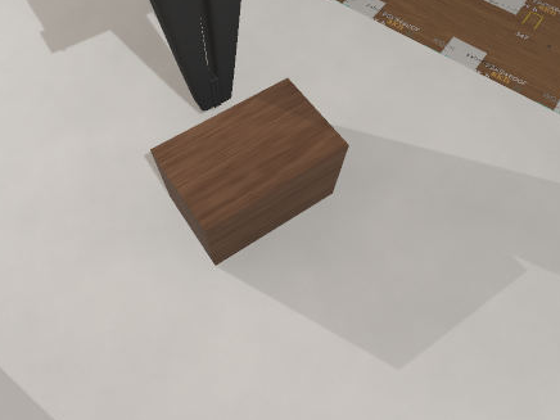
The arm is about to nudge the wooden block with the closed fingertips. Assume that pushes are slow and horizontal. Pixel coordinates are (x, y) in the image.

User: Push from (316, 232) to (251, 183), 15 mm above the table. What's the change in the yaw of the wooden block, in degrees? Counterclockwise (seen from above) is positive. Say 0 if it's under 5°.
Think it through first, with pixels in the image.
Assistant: In the image, it goes mostly left.
The center of mass is at (250, 173). Projected to the push's height, it's at (251, 180).
The push's line passes through the center of mass.
Pushing left, through the center of mass, slides it with almost no turn.
Answer: 0
